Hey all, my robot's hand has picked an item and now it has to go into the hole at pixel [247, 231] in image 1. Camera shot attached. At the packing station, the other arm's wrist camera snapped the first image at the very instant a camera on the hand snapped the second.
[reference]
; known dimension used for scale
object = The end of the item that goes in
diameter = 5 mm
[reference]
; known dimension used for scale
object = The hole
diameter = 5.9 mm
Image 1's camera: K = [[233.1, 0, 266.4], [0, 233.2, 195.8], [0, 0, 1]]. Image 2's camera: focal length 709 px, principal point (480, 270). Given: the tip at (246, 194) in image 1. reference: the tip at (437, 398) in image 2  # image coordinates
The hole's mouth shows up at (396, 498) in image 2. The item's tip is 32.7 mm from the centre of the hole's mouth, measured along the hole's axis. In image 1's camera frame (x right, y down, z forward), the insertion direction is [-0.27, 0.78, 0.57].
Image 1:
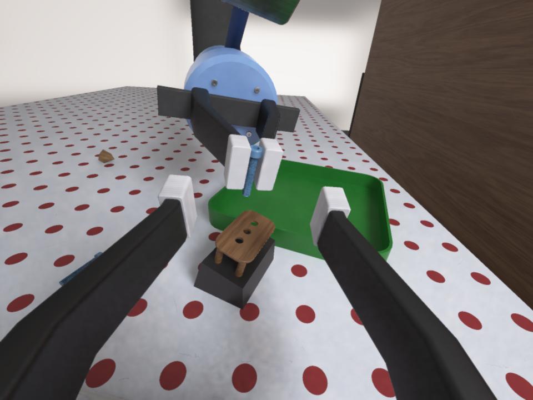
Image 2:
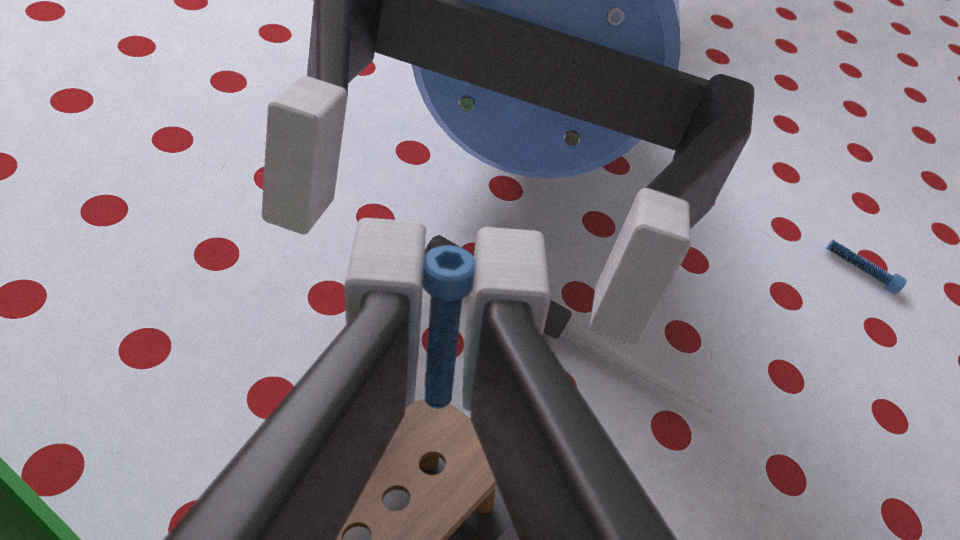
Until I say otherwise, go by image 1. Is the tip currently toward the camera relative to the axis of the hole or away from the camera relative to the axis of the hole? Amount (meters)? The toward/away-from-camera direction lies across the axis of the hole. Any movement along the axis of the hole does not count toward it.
toward, 0.0032 m

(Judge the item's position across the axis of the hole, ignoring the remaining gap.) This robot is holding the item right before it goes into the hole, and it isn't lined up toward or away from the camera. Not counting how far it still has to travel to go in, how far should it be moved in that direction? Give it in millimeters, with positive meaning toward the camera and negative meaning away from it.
-3.2 mm

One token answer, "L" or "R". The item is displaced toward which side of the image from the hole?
L

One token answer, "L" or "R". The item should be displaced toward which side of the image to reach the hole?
R

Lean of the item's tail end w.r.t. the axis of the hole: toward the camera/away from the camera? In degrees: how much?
toward, 1°
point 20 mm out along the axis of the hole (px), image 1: (254, 210)
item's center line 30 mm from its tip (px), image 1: (255, 150)
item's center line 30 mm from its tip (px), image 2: (448, 269)
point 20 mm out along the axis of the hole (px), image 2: (391, 440)
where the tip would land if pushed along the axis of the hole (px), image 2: (438, 498)
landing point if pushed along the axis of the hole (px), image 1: (235, 231)

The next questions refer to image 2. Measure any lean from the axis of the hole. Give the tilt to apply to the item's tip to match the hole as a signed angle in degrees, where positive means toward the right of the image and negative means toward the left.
+3°

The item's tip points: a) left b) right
a
